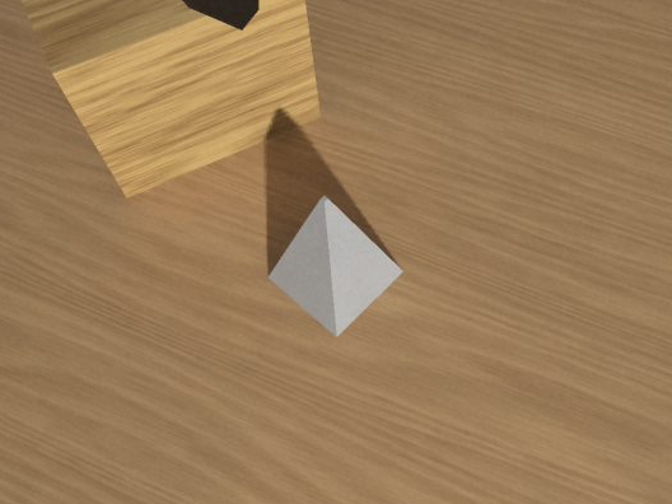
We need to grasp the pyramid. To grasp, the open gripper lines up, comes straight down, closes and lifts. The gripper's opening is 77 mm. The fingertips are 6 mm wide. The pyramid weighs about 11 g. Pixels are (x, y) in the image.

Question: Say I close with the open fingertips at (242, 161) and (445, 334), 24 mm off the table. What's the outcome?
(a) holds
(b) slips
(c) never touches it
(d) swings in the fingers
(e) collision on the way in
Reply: a
